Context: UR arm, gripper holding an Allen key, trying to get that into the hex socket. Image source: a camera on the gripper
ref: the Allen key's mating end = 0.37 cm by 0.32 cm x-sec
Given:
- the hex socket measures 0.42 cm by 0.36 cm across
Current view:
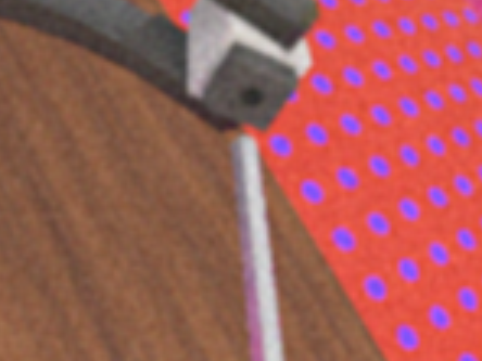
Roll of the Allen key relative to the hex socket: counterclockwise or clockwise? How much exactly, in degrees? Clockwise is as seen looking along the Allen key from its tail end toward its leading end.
Can't tell exactly from this view: probably between 8 degrees clockwise and 29 degrees counterclockwise. I'd look again from closer, or from another side.
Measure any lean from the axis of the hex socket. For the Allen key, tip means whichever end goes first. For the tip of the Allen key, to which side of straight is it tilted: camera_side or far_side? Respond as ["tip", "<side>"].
["tip", "camera_side"]
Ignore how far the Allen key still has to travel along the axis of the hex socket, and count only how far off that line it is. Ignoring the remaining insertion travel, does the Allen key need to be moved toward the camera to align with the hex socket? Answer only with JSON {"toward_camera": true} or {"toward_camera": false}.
{"toward_camera": true}
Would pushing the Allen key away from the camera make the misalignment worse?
Yes
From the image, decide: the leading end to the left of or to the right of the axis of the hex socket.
Left
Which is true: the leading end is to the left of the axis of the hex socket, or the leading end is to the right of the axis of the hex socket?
Left
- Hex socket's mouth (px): [251, 97]
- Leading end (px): [243, 144]
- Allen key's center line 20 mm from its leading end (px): [255, 249]
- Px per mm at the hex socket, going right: 6.8
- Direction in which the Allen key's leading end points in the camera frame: [-0.04, -0.81, 0.59]
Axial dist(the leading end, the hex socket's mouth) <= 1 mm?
No
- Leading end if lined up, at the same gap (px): [255, 129]
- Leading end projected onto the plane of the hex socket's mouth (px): [240, 112]
